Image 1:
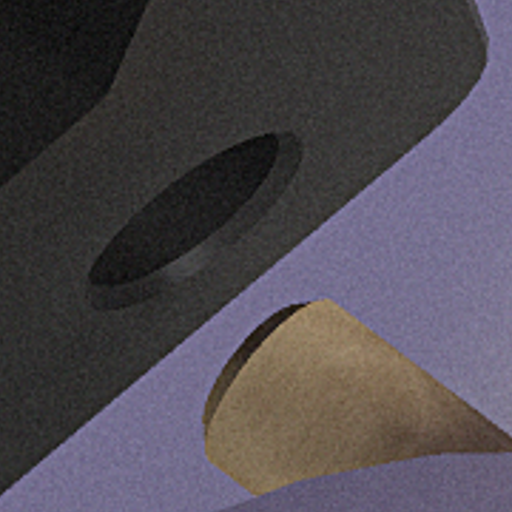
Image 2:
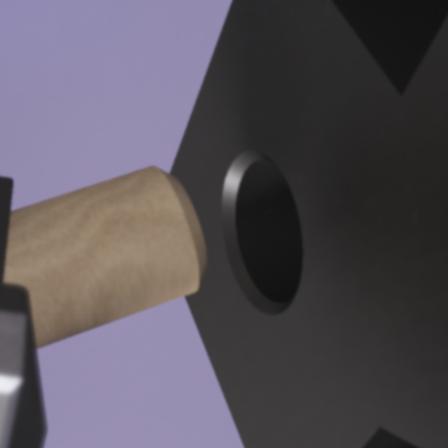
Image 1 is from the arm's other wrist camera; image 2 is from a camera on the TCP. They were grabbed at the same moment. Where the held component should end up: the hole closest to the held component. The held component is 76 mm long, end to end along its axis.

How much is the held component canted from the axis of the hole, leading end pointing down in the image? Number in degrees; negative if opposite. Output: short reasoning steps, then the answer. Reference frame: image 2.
Leading end at (185, 223)
20 mm back along its center line: (45, 271)
If it were straight, that would be at (43, 240)
The difference has a component of 31.4 px down in the image
At about 7.86 px/mm, that's 31.4 / 7.86 = 4.0 mm
Its back end leans asin(4.0 / 20) = 12° that way, so its leading end points up in the image
So: -12
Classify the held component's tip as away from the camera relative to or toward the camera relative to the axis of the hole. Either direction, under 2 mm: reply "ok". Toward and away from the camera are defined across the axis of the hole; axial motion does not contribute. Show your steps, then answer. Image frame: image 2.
Image 2: leading end at (185, 223), hole at (258, 231)
Image 1: leading end at (255, 369), hole at (196, 223)
Let g be the gap along the axis, d the offset away from image 2's camera, and s the offset downward in image 2
s ≈ -2.3 mm
In image 2 it looks 9.7 mm out along the axis: 0.88 g + 0.47 d = 9.7
In image 1 it looks -4.1 mm across the axis (right is positive): 0.89 d + 0.46 s = -4.1
Solving: g = 12.8 mm, d = -3.4 mm
So: Toward
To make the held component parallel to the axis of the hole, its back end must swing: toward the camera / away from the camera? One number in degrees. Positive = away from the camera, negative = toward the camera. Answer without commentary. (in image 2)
-9
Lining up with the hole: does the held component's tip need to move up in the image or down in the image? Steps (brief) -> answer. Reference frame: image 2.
Leading end at (185, 223), hole at (258, 231)
Gap along the axis ≈ 12.8 mm
Pushed straight in, it lands at (268, 214)
Its miss has a component of 16.4 px up in the image
Scale that way ≈ 7.14 px/mm
Offset = 16.4 / 7.14 = 2.3 mm
So: Down
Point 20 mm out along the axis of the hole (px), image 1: (344, 403)
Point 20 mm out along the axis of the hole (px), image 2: (129, 247)
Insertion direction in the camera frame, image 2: [0.94, -0.05, 0.34]
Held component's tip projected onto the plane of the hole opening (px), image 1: (160, 254)
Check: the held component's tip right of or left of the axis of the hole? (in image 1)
Left
